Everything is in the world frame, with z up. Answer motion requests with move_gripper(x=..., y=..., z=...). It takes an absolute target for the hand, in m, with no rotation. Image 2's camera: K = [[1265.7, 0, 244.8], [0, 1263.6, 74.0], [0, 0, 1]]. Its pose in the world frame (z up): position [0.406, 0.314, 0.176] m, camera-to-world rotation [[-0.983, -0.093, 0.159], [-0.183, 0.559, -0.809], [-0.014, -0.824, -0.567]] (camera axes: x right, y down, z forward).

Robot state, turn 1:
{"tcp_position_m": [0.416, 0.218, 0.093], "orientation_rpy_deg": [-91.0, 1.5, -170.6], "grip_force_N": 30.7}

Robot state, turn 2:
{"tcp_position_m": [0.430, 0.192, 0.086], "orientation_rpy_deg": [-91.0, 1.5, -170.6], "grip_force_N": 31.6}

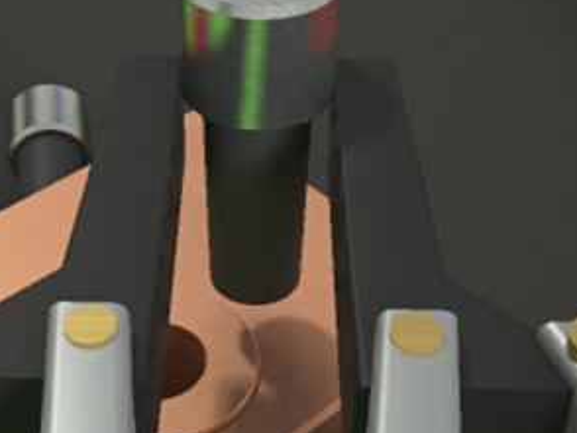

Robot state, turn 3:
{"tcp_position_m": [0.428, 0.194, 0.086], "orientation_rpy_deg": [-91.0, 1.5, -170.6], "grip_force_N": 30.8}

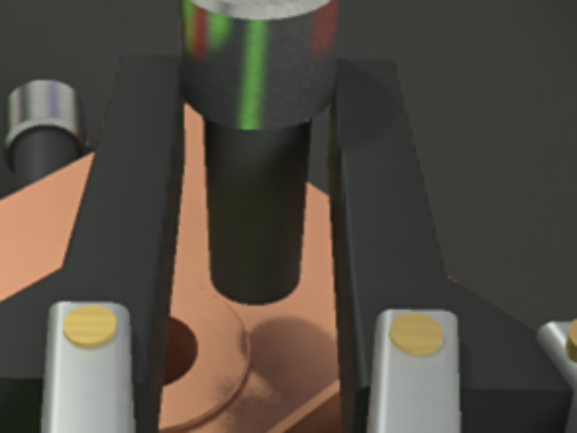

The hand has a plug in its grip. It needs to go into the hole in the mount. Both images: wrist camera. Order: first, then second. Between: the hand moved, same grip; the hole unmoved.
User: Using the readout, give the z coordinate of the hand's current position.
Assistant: 0.086 m

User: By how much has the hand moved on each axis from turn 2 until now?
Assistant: [-0.002, 0.002, 0.000]
